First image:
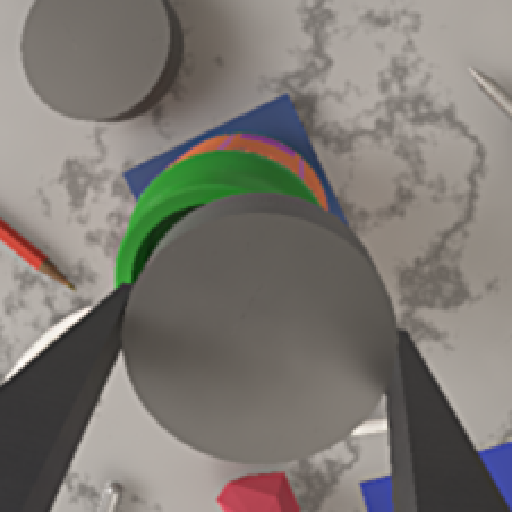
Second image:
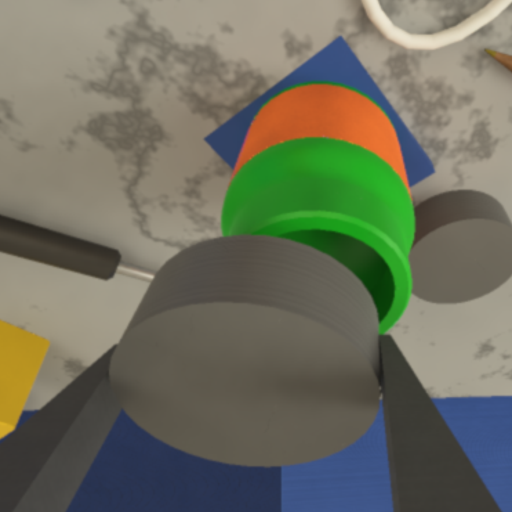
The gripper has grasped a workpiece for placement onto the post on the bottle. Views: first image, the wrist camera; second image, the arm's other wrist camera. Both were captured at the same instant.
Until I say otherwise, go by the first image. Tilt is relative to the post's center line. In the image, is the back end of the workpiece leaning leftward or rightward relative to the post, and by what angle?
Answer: Rightward, 3°
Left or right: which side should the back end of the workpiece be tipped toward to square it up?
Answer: Left
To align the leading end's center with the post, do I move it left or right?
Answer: left
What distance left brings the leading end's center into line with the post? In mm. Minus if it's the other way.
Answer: 12
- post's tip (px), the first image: [214, 287]
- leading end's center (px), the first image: [261, 312]
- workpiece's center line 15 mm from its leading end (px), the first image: [259, 339]
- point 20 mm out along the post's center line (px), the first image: [202, 318]
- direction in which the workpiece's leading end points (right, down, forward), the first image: [0.04, -0.21, 0.98]
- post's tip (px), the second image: [316, 293]
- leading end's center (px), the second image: [264, 325]
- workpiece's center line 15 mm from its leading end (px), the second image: [252, 378]
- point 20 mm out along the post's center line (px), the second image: [312, 355]
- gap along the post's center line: 11 mm
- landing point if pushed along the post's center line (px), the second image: [269, 295]
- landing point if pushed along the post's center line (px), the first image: [263, 296]
